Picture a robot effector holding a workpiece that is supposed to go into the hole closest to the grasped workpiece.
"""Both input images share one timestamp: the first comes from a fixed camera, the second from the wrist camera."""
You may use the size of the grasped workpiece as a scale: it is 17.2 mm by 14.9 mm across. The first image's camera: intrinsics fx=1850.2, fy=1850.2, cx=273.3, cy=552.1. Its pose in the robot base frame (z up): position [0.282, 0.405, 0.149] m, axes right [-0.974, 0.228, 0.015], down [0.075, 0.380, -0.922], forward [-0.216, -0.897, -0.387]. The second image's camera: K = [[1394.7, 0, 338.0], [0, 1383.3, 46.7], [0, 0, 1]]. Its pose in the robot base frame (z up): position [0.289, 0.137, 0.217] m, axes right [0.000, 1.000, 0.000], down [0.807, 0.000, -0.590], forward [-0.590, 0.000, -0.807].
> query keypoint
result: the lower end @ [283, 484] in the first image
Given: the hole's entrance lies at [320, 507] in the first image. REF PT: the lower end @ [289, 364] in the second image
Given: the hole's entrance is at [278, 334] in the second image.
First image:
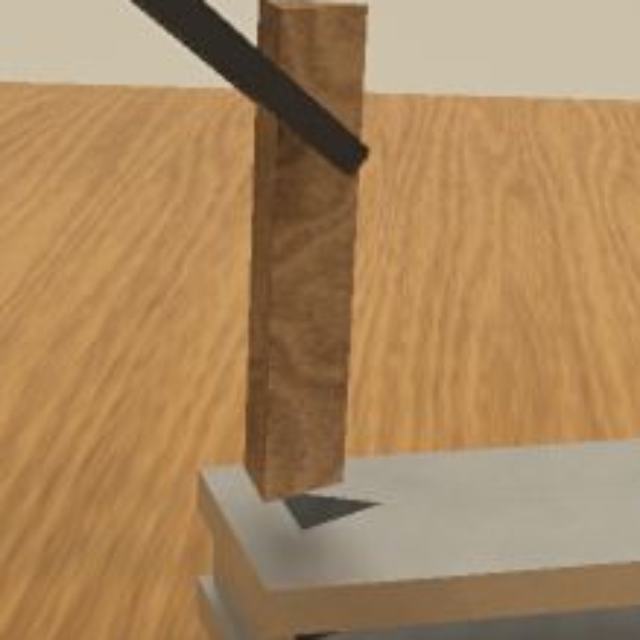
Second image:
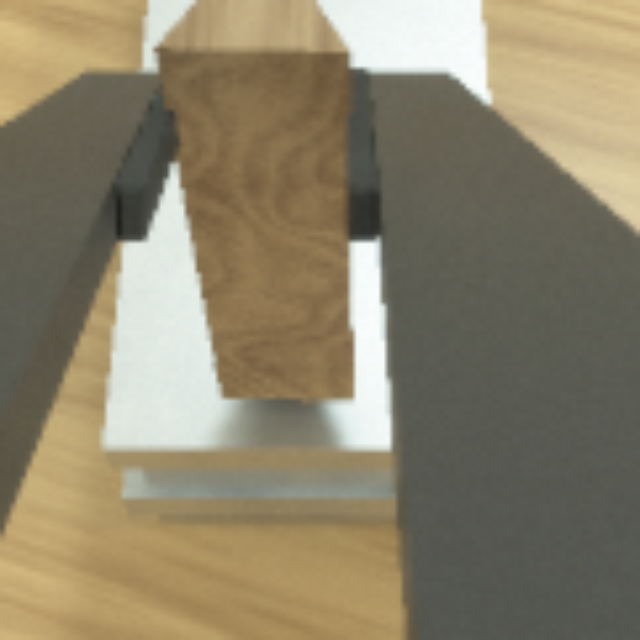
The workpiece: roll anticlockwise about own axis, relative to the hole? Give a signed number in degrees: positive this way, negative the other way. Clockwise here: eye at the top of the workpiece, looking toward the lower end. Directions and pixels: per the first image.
-1.8
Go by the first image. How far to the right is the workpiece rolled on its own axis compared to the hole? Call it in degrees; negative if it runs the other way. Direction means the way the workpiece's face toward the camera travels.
-1.8
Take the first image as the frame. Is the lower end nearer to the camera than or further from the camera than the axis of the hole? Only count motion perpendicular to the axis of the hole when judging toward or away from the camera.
Nearer
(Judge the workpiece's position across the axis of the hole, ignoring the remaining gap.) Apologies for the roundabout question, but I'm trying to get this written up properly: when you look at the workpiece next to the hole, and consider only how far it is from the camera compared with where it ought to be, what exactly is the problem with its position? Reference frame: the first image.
It's too close to the camera
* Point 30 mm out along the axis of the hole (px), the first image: [324, 332]
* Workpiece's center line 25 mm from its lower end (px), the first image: [289, 335]
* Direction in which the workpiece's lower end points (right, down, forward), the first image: [-0.03, 0.93, 0.37]
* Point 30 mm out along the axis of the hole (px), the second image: [269, 230]
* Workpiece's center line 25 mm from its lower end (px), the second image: [281, 274]
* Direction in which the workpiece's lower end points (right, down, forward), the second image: [0.01, 0.61, 0.79]
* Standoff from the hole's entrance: 5 mm
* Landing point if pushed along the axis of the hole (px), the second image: [290, 379]
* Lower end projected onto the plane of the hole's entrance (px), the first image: [283, 514]
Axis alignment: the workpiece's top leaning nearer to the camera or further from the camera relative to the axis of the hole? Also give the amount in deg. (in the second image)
1.4° further
